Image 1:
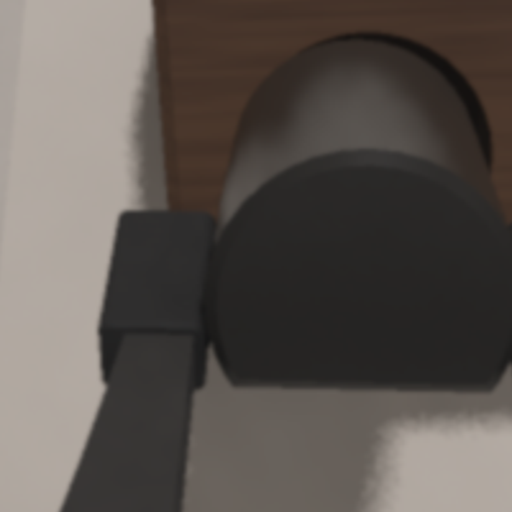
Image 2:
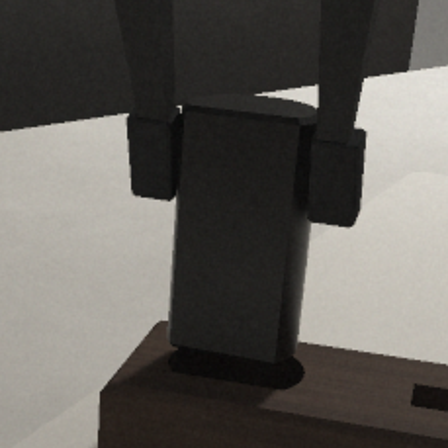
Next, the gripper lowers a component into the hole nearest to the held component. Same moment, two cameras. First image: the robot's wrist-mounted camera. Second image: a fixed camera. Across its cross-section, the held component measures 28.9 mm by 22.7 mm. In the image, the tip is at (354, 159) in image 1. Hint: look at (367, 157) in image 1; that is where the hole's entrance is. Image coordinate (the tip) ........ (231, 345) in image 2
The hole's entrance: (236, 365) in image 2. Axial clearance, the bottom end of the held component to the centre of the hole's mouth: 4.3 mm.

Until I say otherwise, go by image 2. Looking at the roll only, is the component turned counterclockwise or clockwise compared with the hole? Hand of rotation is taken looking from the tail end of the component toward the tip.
Clockwise
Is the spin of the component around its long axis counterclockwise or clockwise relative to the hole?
Clockwise
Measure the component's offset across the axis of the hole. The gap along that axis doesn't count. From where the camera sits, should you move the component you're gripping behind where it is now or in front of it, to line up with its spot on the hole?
In front
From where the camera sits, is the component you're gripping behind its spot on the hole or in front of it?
Behind
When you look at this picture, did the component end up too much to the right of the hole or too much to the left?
left
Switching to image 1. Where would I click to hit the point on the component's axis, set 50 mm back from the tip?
(365, 299)
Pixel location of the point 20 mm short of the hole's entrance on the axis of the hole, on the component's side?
(372, 203)
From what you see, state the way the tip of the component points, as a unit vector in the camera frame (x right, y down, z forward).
[-0.04, -0.35, 0.94]
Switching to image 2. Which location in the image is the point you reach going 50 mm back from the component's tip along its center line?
(251, 119)
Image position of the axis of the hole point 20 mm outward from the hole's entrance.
(244, 280)
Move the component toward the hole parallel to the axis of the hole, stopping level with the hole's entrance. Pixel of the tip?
(230, 363)
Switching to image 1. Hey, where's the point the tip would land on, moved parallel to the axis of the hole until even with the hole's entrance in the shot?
(354, 150)
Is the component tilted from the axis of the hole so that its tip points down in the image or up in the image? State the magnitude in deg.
0°
